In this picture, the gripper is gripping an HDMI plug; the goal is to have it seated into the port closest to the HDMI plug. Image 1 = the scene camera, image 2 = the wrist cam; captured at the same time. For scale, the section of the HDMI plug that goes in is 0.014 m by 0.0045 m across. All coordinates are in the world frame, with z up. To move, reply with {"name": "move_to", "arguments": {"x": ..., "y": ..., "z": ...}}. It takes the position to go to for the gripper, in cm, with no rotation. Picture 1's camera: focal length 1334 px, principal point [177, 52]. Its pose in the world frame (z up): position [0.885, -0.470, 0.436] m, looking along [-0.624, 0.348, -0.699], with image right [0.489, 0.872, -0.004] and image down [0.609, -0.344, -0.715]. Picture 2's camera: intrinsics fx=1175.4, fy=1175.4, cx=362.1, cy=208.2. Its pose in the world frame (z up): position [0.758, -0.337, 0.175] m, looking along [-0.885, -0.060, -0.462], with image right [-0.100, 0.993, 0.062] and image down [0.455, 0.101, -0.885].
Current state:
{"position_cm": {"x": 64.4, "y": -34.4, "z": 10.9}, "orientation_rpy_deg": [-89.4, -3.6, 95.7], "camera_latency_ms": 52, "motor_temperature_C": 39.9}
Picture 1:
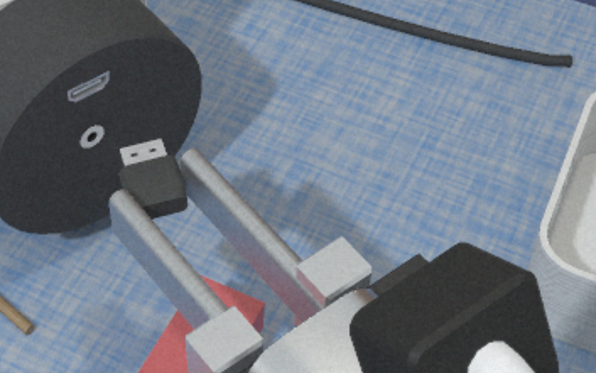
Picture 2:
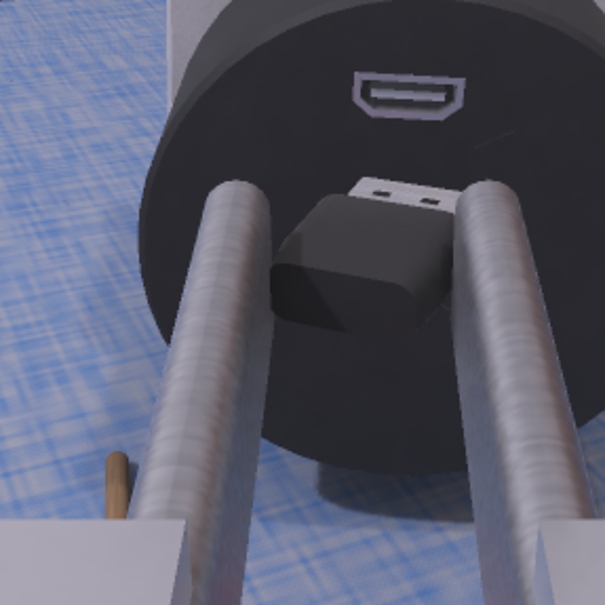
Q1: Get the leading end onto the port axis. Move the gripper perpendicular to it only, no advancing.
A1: {"name": "move_to", "arguments": {"x": 64.4, "y": -34.4, "z": 11.0}}
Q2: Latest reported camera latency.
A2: 52 ms
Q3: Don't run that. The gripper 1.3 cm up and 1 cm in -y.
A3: {"name": "move_to", "arguments": {"x": 64.4, "y": -35.4, "z": 12.2}}
